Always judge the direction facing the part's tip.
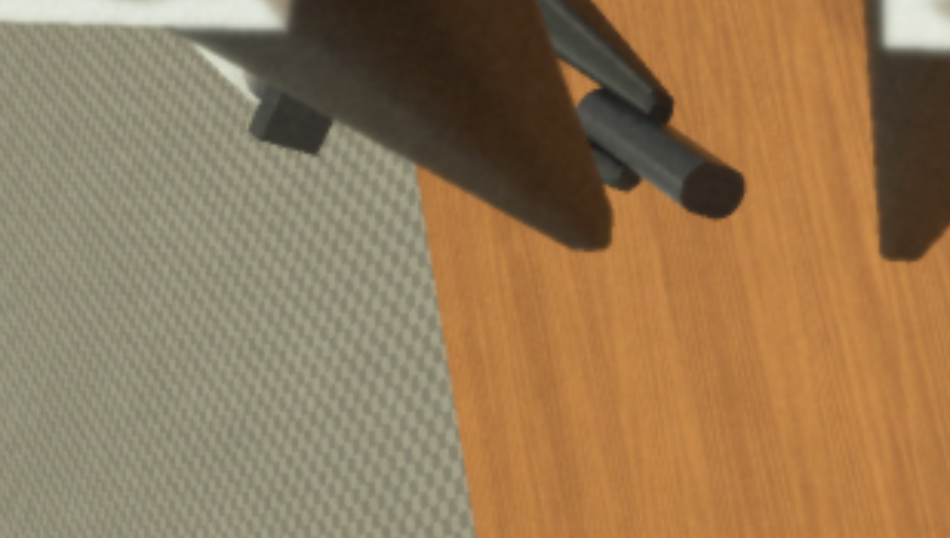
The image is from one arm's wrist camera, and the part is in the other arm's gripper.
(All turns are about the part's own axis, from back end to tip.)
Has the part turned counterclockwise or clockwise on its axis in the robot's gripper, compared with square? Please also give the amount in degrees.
0°
